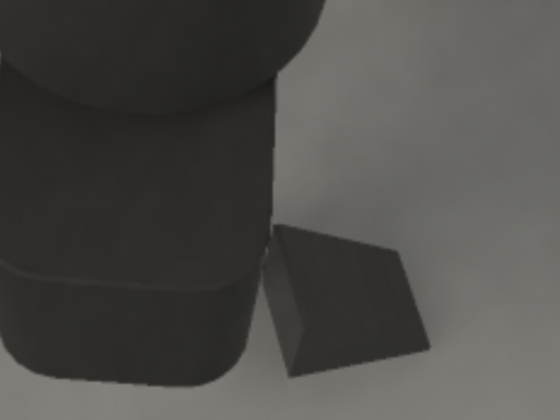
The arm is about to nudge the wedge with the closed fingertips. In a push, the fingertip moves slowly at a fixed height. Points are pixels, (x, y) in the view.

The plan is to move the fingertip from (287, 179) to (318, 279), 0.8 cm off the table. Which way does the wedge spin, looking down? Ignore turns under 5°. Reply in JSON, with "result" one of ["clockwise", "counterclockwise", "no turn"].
{"result": "no turn"}

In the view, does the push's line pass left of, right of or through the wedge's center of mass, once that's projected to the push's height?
Through it

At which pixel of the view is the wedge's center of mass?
(330, 301)

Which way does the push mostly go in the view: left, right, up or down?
down
